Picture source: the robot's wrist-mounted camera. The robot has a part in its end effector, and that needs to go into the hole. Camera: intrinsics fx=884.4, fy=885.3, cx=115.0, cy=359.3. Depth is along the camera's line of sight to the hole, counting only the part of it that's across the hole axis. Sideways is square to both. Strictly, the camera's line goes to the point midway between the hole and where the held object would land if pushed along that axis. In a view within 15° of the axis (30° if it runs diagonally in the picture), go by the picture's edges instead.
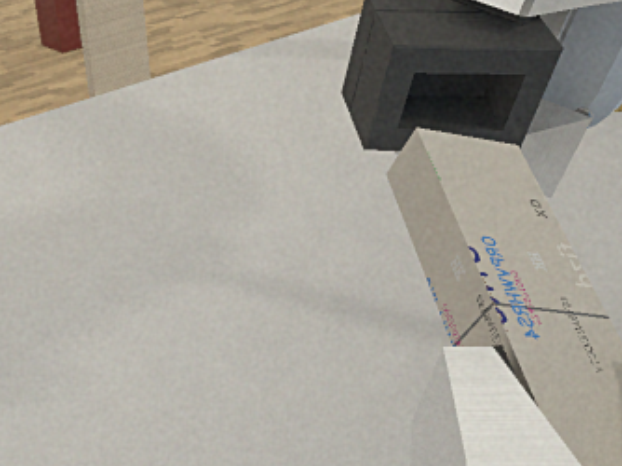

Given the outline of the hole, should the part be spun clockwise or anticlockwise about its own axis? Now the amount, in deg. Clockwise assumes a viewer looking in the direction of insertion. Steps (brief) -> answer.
Across its tip, its midline runs from (436, 175) to (463, 137)
Matched to the hole, that would run from (441, 175) to (458, 136)
So it's rolled about 13° clockwise
Answer: 13° anticlockwise
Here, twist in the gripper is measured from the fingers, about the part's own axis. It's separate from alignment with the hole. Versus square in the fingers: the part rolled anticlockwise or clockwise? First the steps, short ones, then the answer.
Across its tip, its midline runs from (436, 175) to (463, 137)
Square in the fingers, that would run from (441, 175) to (458, 136)
So it's rolled about 13° clockwise
Answer: clockwise
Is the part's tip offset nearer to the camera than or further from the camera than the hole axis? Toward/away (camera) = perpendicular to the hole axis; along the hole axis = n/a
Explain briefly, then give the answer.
Tip at (449, 156), hole at (460, 102)
Gap along the axis ≈ 25.0 mm
Pushed straight in, it lands at (412, 82)
Its miss has a component of 40.9 px nearer to the camera
Scale that way ≈ 4.11 px/mm
Offset = 40.9 / 4.11 = 10.0 mm
Answer: nearer
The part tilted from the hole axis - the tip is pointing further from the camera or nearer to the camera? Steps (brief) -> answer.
Tip at (449, 156)
50 mm back along its center line: (557, 392)
If it were straight, that would be at (556, 367)
The difference has a component of 27.0 px further from the camera
At about 4.28 px/mm, that's 27.0 / 4.28 = 6.3 mm
Its rear end leans asin(6.3 / 50) = 7° that way, so its tip points nearer to the camera
Answer: nearer
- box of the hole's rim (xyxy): [397, 72, 525, 130]
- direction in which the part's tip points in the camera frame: [-0.08, -0.81, 0.59]
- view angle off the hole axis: 38°
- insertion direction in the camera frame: [-0.03, -0.73, 0.68]
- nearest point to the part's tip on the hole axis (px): (501, 176)
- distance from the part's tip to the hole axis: 11.5 mm
